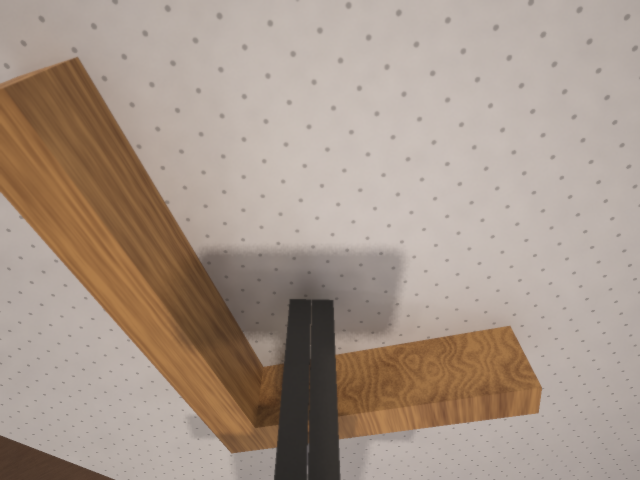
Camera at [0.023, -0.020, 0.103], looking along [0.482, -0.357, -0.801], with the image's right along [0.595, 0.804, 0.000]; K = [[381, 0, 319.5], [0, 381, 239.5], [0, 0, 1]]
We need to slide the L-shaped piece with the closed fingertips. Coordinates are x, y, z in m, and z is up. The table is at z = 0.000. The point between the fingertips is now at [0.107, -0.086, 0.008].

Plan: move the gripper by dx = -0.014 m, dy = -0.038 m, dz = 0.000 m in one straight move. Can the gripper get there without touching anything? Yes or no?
No
